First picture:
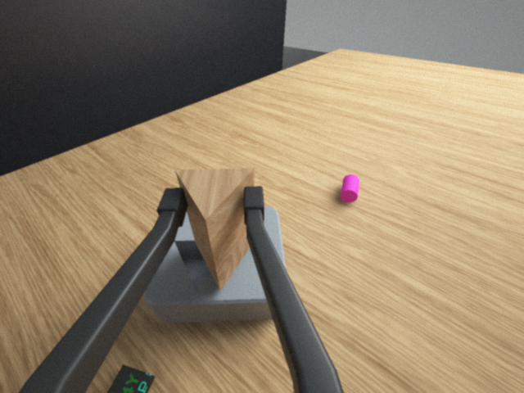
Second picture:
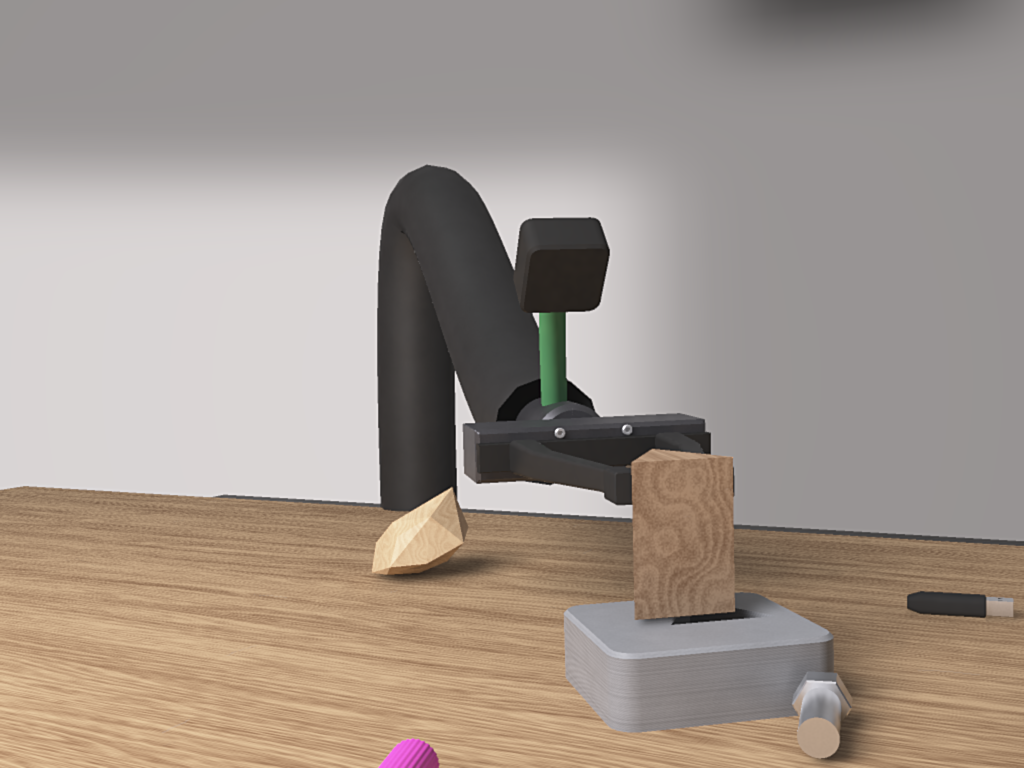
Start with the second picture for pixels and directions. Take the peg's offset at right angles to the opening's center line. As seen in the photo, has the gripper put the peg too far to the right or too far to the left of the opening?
It has put it too far to the left.

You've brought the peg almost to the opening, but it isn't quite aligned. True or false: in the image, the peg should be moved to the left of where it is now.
False

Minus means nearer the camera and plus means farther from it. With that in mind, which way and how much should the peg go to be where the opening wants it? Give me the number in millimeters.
+3 mm

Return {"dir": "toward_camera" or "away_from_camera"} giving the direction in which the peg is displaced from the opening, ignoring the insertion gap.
{"dir": "toward_camera"}
